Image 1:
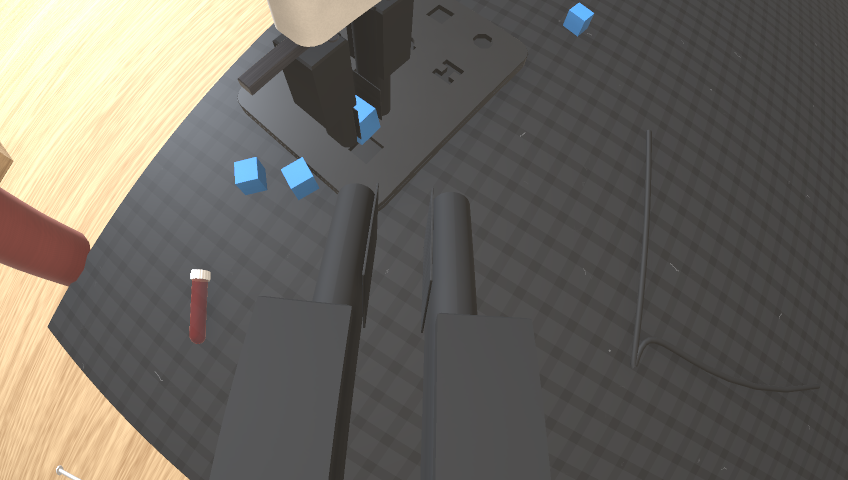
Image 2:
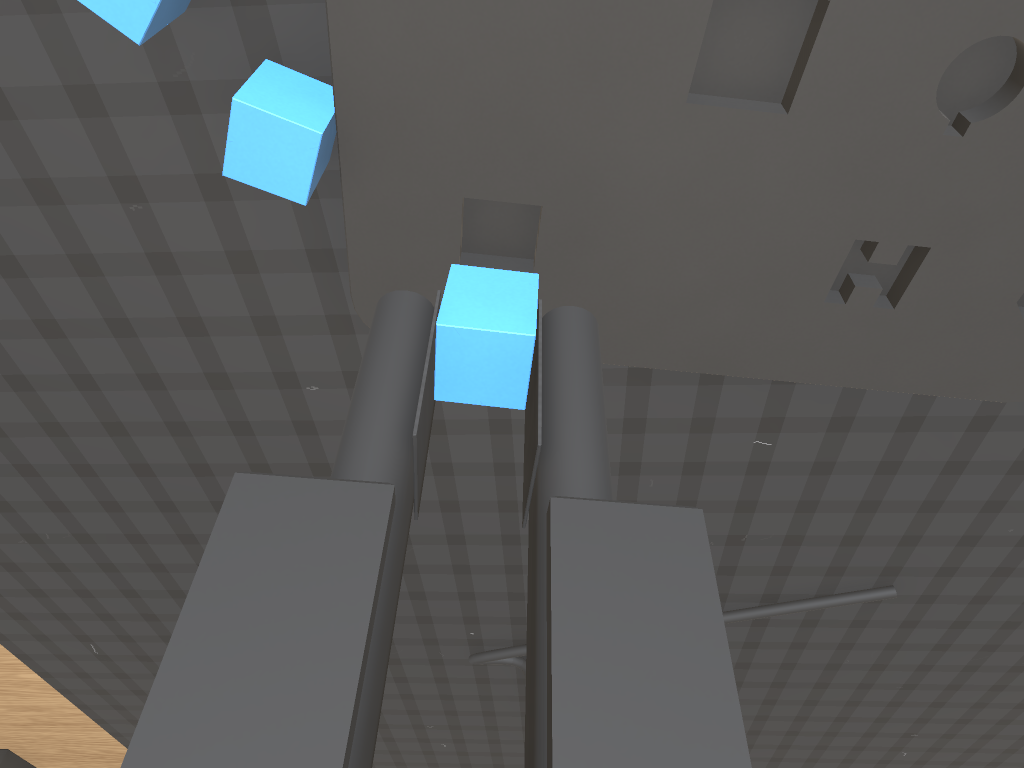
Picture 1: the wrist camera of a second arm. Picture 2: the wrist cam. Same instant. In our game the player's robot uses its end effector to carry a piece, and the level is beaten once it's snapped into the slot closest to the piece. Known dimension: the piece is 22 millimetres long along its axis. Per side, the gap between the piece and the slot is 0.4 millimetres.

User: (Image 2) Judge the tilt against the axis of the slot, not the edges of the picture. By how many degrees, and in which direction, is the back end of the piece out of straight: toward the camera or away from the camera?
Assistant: 5°, toward the camera
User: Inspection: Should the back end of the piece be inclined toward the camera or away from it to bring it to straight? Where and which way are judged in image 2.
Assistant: The back end should be inclined 5° away from the camera.
